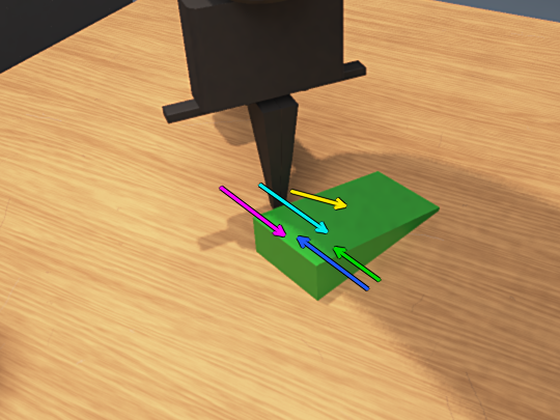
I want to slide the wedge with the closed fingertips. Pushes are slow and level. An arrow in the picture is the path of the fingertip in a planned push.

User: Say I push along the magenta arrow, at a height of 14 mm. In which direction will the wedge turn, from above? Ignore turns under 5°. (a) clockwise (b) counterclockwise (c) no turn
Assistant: b
